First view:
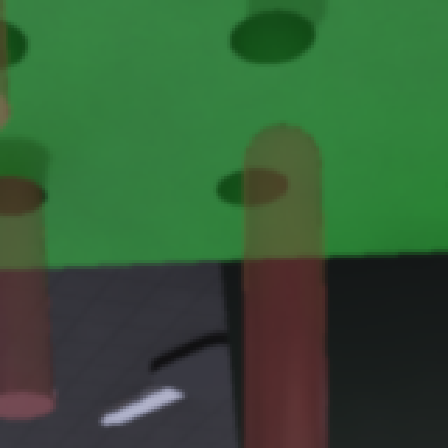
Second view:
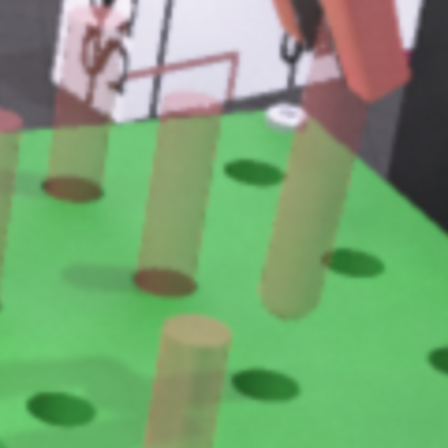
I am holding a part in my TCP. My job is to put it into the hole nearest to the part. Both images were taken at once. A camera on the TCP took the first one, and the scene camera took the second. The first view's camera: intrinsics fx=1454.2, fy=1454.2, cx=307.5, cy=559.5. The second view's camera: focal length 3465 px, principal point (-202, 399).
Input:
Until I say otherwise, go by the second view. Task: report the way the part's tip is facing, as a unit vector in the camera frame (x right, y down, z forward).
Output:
[-0.12, 0.82, 0.56]

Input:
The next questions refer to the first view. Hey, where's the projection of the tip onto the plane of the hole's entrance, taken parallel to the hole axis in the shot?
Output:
(272, 44)

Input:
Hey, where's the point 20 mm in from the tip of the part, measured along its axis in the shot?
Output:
(284, 298)

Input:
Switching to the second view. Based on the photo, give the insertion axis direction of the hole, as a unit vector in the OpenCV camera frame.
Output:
[-0.09, 0.87, 0.49]

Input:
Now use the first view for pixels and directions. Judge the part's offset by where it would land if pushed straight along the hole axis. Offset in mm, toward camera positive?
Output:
-1.1 mm

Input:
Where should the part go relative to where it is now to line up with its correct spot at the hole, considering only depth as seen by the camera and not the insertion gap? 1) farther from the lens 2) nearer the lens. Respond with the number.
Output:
2

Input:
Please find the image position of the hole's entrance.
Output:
(272, 38)

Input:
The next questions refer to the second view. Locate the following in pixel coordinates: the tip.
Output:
(284, 315)

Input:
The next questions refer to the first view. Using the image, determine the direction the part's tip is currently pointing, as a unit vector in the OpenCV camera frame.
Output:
[-0.01, -0.96, 0.28]

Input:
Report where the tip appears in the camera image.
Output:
(282, 130)

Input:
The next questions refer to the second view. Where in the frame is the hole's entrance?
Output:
(265, 385)

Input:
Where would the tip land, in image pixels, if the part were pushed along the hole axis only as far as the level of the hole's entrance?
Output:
(272, 384)

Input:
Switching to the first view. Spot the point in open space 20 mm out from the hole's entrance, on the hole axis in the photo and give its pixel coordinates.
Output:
(290, 200)

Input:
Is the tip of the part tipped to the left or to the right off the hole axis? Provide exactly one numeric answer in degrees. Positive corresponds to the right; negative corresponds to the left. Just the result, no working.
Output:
5.1

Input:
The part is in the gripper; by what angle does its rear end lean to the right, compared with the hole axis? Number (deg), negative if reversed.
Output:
-5.1

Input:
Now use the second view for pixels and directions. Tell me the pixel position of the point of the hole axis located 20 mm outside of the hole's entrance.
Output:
(288, 257)

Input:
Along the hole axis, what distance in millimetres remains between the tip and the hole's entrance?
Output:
10.9 mm

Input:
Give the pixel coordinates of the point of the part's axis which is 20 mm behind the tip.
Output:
(314, 190)

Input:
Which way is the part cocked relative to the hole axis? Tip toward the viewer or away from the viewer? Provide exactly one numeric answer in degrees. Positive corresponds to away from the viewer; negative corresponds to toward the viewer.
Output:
4.4

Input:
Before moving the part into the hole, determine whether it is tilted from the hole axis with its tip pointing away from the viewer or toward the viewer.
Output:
Away

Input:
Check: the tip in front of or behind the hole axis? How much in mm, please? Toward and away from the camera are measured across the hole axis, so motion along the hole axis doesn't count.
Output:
0.7 mm behind

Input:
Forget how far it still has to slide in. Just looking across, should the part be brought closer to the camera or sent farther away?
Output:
closer
